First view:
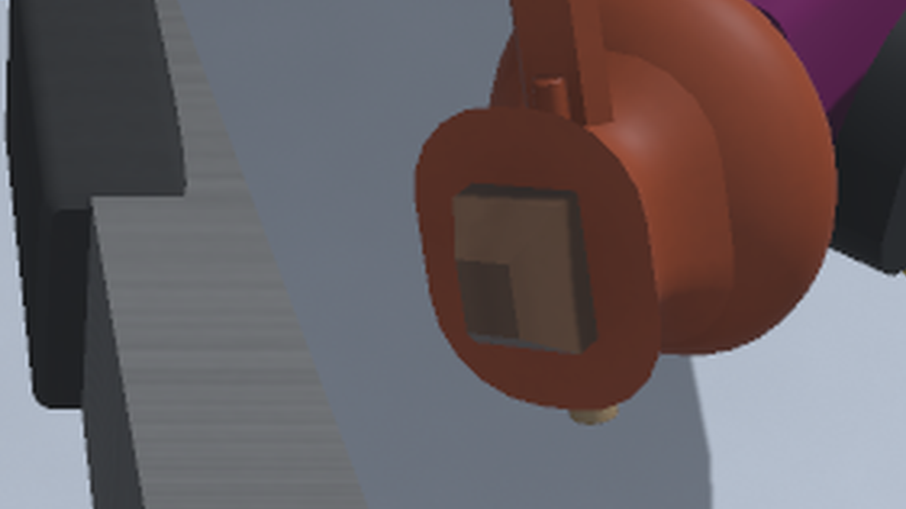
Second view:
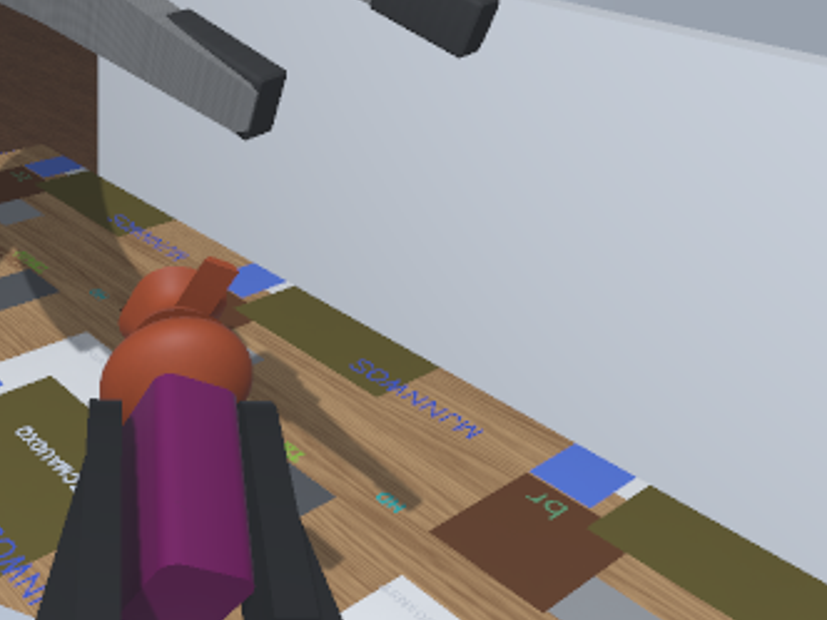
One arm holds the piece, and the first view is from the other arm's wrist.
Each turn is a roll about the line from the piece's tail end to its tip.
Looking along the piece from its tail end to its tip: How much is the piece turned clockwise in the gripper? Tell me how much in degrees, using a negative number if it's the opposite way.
22

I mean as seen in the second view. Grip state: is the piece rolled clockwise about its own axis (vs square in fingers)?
Yes

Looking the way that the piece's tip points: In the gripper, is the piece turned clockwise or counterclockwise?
Clockwise
